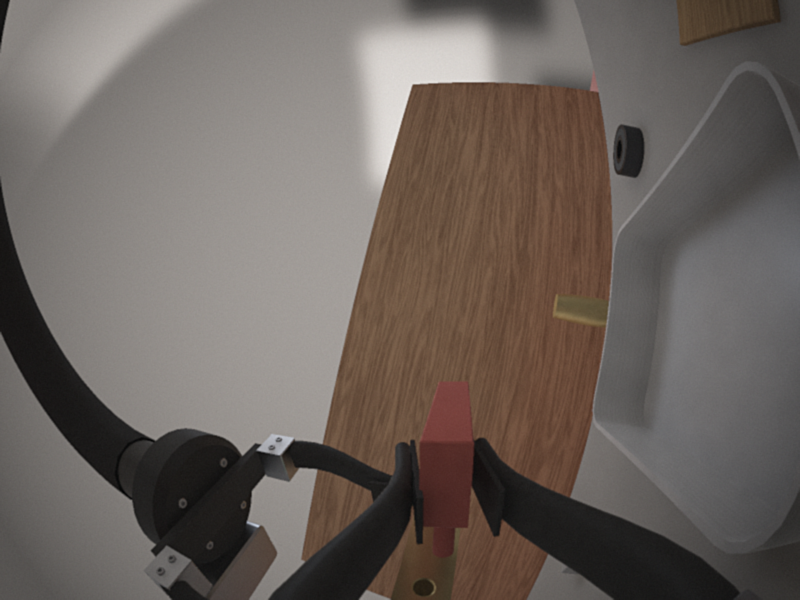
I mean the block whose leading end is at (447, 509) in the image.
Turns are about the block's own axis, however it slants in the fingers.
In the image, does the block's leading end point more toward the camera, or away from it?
away
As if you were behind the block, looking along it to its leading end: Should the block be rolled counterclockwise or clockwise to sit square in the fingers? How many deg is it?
counterclockwise, 11 deg
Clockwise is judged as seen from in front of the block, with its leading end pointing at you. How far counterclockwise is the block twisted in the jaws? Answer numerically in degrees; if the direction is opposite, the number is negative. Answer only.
+11
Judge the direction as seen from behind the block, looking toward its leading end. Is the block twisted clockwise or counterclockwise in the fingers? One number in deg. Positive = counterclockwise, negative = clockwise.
-11
